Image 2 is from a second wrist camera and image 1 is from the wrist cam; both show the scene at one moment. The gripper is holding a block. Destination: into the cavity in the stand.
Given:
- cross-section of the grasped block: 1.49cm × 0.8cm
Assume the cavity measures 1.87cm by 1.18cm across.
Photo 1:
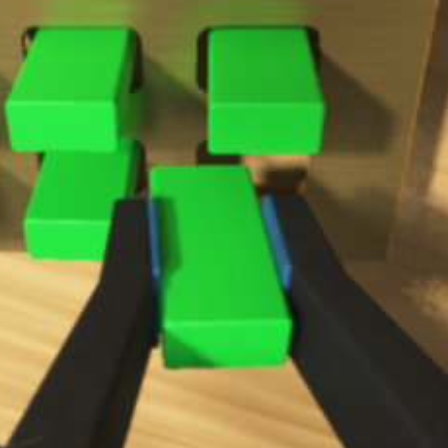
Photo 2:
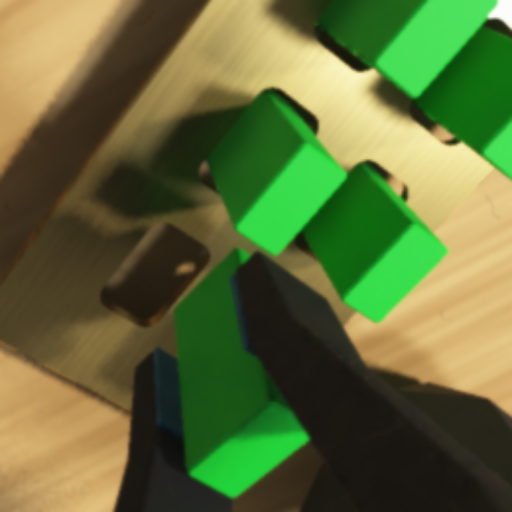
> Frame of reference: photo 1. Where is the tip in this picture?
(198, 186)

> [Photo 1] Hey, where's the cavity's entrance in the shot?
(251, 168)

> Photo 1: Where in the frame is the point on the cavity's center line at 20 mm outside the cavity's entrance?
(257, 247)

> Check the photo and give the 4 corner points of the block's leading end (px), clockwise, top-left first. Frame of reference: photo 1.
(150, 165), (249, 163), (245, 206), (149, 208)

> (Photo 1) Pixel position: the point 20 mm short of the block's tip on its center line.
(214, 276)

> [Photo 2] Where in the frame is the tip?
(222, 290)

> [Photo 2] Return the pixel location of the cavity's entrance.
(154, 276)

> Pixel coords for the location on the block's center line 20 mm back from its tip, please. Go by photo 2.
(239, 382)

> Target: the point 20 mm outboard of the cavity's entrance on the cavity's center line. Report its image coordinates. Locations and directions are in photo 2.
(167, 345)

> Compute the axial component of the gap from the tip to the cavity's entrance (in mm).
12.0

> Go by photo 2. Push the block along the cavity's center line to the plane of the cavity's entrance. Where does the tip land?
(210, 253)

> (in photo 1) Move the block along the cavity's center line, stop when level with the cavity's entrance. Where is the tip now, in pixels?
(199, 142)

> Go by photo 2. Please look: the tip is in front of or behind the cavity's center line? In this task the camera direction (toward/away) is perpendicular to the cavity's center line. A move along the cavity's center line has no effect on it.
in front

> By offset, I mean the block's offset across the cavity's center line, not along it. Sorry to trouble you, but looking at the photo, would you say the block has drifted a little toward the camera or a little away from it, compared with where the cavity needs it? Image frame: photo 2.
toward

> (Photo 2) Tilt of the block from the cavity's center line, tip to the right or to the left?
right

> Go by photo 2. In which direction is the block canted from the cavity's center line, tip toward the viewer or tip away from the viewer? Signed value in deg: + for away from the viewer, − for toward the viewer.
-4.6

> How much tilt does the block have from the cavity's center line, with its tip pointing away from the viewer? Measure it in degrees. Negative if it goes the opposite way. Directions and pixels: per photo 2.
-4.6

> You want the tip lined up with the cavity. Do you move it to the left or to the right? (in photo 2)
left

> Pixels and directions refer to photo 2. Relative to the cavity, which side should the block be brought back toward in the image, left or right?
Left
